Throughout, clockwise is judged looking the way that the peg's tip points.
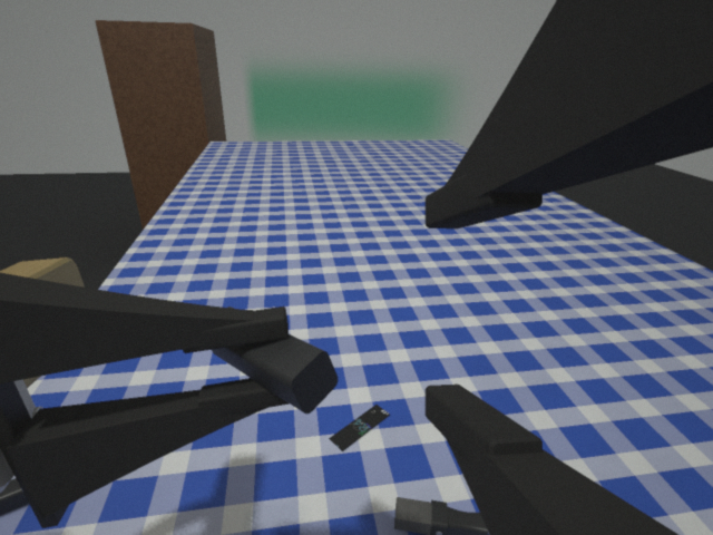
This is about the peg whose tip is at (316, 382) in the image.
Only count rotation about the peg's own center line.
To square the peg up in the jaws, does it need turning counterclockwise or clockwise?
counterclockwise
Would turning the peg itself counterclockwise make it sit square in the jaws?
yes
